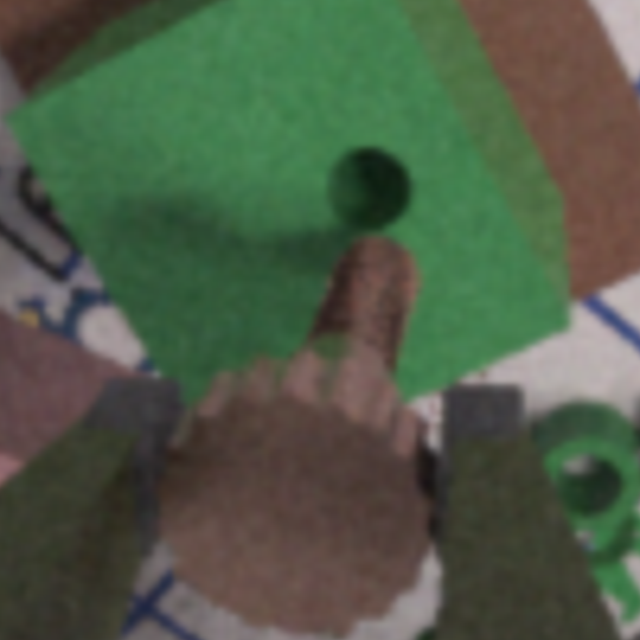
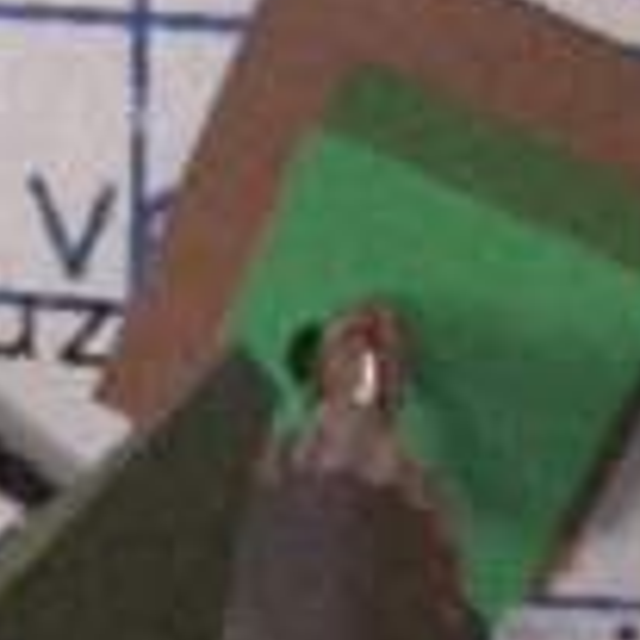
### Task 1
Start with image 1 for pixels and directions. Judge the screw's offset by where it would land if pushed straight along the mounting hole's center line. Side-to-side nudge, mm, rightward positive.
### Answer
-4.1 mm
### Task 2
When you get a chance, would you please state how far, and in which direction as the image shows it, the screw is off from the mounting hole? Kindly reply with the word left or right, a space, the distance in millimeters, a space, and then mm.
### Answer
right 4.1 mm
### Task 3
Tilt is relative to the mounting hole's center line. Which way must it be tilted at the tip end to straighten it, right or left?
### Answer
left
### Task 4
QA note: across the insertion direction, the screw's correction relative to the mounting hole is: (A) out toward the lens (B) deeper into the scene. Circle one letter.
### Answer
A
